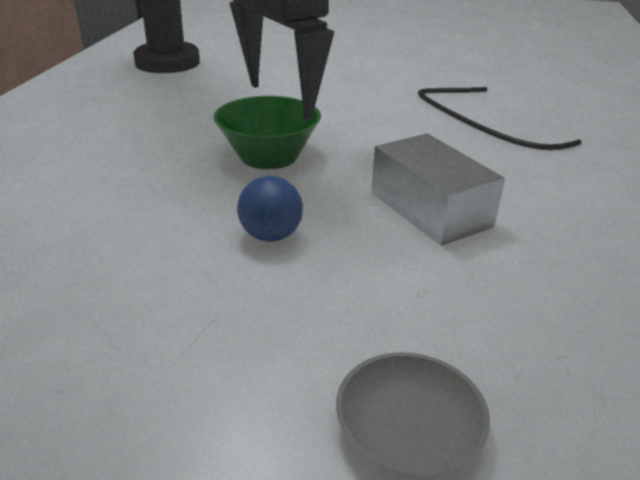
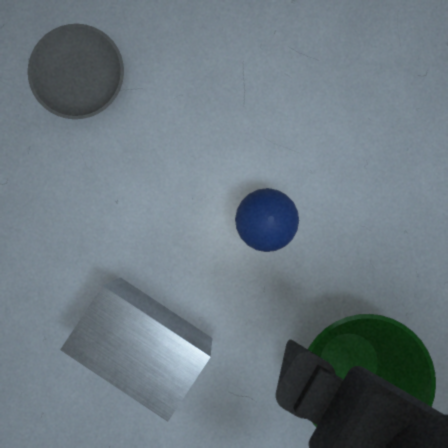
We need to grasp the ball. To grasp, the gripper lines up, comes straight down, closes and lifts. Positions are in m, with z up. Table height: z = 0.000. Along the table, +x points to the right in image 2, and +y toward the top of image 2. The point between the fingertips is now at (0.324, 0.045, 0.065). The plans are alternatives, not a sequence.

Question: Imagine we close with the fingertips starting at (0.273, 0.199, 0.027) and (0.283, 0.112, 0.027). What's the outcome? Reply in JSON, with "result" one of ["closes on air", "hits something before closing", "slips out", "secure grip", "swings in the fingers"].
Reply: {"result": "secure grip"}

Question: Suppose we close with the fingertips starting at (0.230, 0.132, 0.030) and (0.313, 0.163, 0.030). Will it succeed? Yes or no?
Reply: Yes

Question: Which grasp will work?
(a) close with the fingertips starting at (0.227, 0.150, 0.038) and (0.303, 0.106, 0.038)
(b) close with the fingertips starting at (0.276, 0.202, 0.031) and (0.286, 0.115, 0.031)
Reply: (b)

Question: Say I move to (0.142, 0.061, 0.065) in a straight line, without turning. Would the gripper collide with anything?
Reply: No

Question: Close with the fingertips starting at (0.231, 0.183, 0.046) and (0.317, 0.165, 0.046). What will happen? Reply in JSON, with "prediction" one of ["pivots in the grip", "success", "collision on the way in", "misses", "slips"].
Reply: {"prediction": "slips"}

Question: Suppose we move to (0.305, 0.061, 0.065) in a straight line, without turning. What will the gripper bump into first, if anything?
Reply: Nothing

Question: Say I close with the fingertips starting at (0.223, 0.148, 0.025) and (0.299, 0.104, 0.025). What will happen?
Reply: The fingers miss it, and close on air.

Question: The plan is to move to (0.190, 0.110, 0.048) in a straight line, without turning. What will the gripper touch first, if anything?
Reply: Nothing

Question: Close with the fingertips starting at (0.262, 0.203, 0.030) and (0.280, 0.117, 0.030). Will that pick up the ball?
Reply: Yes
